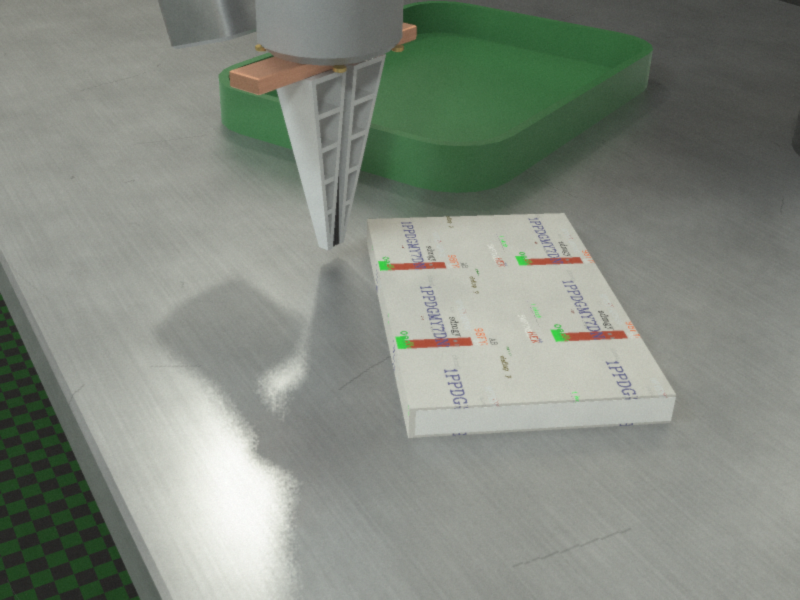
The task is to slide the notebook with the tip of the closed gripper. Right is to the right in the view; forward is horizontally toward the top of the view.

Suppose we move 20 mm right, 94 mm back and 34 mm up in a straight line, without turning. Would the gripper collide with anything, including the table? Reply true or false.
false
